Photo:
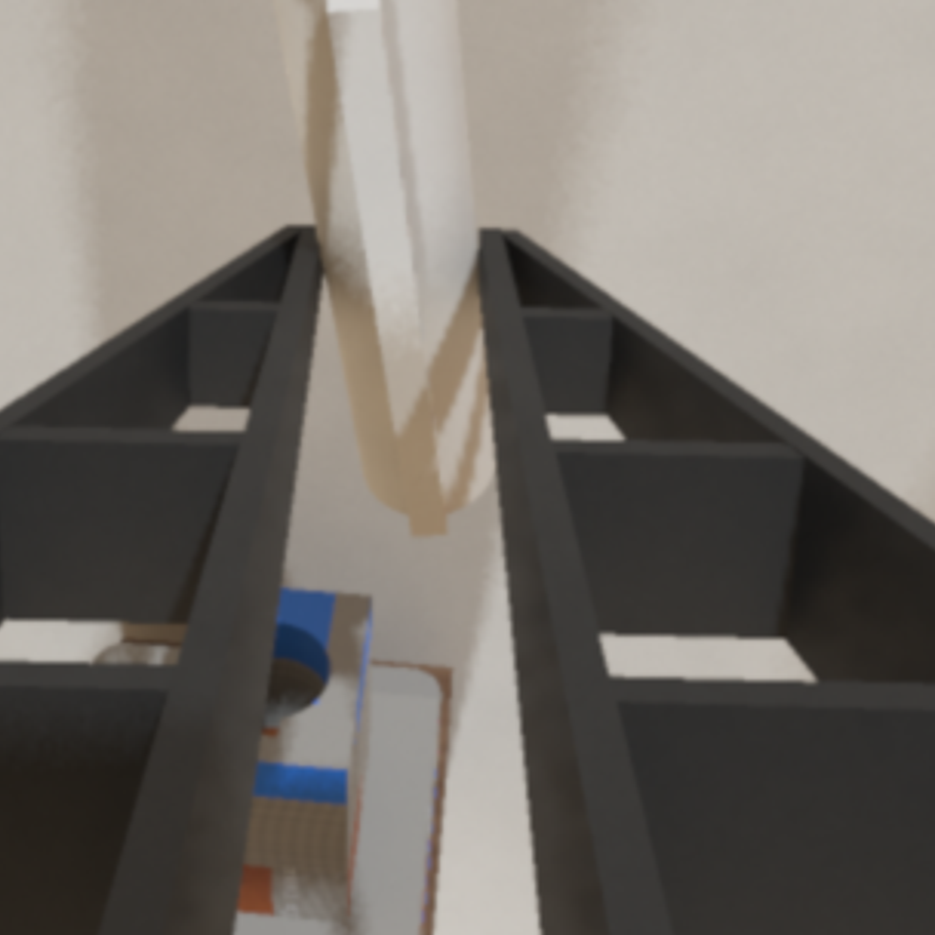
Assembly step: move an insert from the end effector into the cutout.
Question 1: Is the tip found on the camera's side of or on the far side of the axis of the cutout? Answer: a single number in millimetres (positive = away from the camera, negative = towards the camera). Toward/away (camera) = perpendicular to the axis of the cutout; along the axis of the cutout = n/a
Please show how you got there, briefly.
Tip at (428, 460), cutout at (268, 669)
Gap along the axis ≈ 46.9 mm
Pushed straight in, it lands at (417, 744)
Its miss has a component of 75.5 px towards the camera
Scale that way ≈ 6.52 px/mm
Offset = 75.5 / 6.52 = 11.6 mm
So: -11.6
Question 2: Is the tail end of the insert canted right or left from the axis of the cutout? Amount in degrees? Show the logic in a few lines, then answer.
Tip at (428, 460)
50 mm back along its center line: (380, 114)
If it were straight, that would be at (445, 39)
The difference has a component of 68.4 px left
At about 11.73 px/mm, that's 68.4 / 11.73 = 5.8 mm
Its tail end leans asin(5.8 / 50) = 7° that way, so its tip points right
So: 7° left
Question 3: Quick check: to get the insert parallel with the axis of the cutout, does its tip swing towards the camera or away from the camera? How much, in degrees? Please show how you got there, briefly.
Tip at (428, 460)
50 mm back along its center line: (380, 114)
If it were straight, that would be at (445, 39)
The difference has a component of 60.9 px towards the camera
At about 5.96 px/mm, that's 60.9 / 5.96 = 10.2 mm
Its tail end leans asin(10.2 / 50) = 12° that way, so its tip points away from the camera
So: 12° towards
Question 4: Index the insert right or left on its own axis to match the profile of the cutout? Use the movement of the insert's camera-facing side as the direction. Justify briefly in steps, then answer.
Across its tip, its midline runs from (362, 463) to (494, 456)
Matched to the cutout, that would run from (362, 458) to (494, 461)
So it's rolled about 5° right
So: Left
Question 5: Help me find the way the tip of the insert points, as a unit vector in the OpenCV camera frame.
[0.11, 0.67, 0.74]
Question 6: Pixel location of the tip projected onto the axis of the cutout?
(258, 388)
